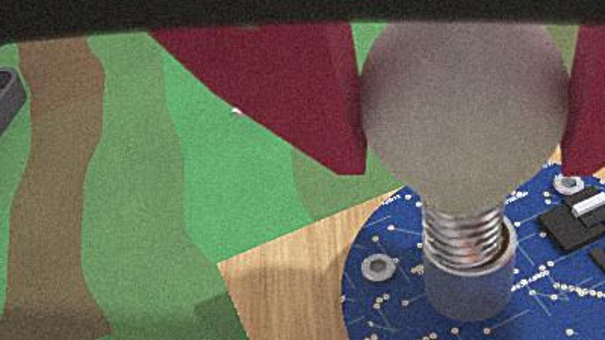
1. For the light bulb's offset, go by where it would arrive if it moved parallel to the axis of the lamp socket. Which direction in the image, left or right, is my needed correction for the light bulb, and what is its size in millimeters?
Right, 1 mm
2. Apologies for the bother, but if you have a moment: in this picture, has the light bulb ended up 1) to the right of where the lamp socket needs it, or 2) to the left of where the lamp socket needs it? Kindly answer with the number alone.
2
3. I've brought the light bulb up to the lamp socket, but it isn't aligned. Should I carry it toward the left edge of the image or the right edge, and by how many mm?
The right edge, 1 mm
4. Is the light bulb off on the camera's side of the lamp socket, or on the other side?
the camera's side
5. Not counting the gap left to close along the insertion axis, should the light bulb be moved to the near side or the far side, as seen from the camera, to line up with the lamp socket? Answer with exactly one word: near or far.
far
